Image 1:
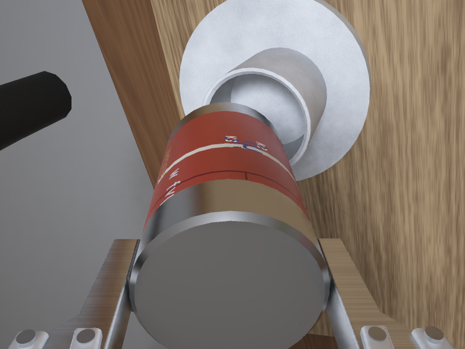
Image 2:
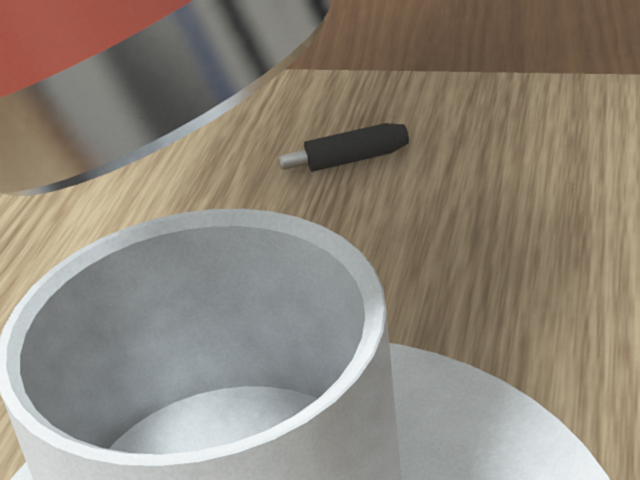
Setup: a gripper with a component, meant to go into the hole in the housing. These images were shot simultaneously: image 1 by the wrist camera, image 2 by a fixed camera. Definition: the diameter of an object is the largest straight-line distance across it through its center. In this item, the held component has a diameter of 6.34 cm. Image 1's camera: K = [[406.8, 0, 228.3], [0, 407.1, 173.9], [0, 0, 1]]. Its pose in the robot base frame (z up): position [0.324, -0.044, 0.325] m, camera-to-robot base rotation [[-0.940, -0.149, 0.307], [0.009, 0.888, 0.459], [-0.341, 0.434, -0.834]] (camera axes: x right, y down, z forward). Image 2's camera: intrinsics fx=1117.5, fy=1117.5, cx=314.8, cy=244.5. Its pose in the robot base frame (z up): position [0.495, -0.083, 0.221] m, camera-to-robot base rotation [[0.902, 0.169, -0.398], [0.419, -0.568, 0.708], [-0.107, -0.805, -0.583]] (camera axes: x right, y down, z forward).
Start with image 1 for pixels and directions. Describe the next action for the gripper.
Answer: Tilt the component's back end 21.4 deg left, pivoting on its leading end. Shift the component 0.0021 m right and 0.0023 m up in the image. Then push it straight in.
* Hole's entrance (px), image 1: (253, 125)
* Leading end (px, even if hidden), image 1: (224, 157)
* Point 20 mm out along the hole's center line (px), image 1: (243, 136)
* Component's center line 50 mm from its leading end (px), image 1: (226, 205)
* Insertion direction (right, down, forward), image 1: [0.34, -0.43, 0.83]
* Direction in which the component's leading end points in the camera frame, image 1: [-0.02, -0.46, 0.89]
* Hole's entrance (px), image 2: (190, 317)
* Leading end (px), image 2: (160, 93)
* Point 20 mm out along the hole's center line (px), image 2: (171, 230)
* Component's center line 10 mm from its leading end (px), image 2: (129, 39)
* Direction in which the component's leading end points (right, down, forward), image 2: [0.43, 0.81, 0.40]
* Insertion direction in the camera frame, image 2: [0.11, 0.81, 0.58]
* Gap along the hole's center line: 0.0463 m
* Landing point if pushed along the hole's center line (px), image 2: (206, 312)
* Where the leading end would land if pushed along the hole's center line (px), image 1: (250, 128)
